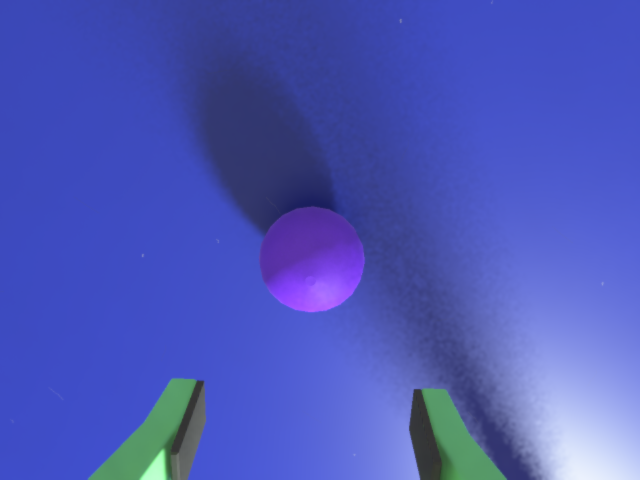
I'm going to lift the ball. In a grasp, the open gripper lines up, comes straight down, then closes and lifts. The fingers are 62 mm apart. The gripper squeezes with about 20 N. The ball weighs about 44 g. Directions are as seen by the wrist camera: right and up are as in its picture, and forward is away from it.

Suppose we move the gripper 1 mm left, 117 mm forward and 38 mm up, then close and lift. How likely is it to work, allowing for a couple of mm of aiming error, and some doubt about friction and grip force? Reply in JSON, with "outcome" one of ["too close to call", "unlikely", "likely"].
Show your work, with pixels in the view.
Open fingertips: (251, 259) and (370, 264)
Their height above the table: 14 mm
Way in: clear.
The fingers overlap it by 38 mm from their tips.
Width at the pads: 52 mm
Once gripped, the pads press on it head-on.
Weight: about 44 g
Center of mass: (311, 259), 6 mm horizontally from the middle of where it's gripped
The pads can hold that.
Answer: {"outcome": "likely"}

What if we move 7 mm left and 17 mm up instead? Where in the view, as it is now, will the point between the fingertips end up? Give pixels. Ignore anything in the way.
(284, 349)

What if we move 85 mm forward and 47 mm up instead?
(312, 246)
